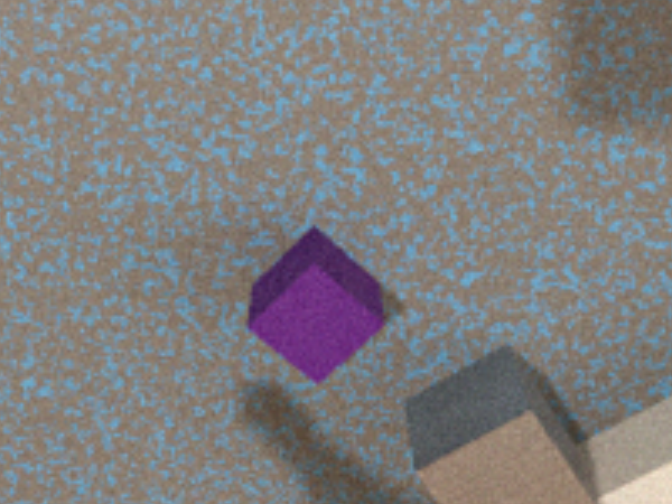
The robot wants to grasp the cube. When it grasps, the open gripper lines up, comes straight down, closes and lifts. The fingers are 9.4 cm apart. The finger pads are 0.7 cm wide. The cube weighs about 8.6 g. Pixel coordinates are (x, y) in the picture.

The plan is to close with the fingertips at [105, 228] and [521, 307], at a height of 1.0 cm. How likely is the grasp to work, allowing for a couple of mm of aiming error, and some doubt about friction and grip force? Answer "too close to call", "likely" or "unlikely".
too close to call
